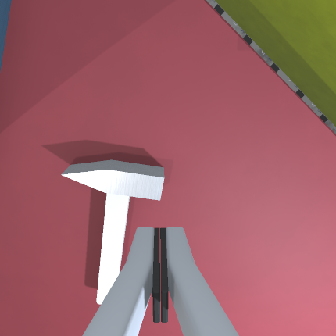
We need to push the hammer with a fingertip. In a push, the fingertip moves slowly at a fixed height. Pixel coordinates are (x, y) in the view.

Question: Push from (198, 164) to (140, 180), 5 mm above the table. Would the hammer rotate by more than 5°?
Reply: No
